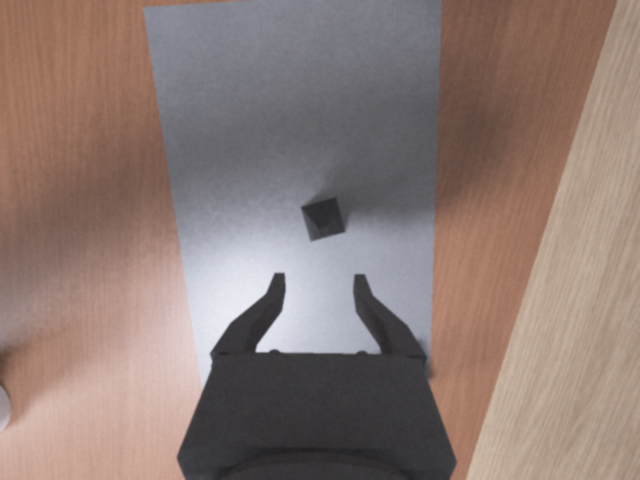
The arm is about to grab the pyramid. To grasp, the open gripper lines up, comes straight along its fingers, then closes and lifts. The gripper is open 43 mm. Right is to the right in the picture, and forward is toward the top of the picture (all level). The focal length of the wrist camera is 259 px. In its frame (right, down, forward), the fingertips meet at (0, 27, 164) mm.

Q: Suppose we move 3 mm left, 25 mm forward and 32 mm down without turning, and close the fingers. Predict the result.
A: It's held firmly, and lifts cleanly.
